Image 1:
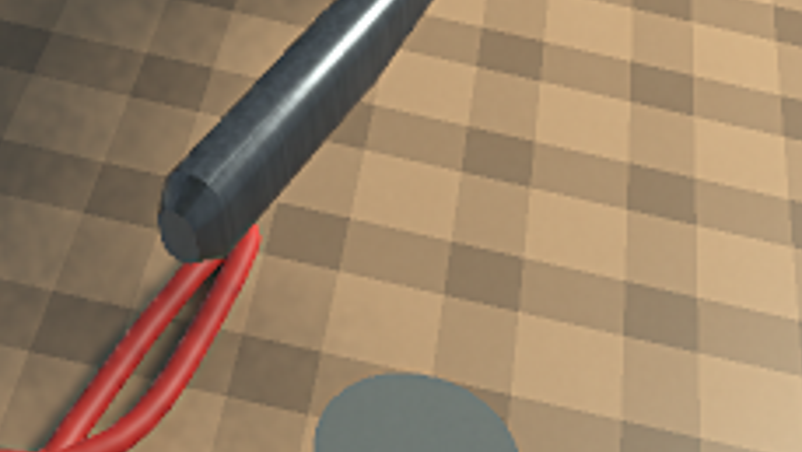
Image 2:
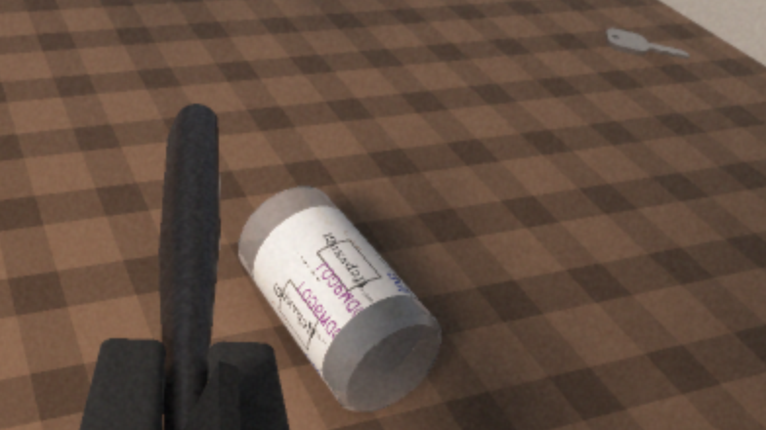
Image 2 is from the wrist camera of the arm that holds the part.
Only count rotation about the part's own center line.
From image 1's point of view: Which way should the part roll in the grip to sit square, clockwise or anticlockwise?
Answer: Clockwise
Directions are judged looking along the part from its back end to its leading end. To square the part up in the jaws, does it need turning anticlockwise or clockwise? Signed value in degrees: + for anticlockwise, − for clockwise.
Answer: +20
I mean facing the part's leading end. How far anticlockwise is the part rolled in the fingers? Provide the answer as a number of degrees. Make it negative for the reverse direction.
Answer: +20
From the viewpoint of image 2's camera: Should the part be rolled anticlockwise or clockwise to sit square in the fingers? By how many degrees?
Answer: 20 degrees anticlockwise
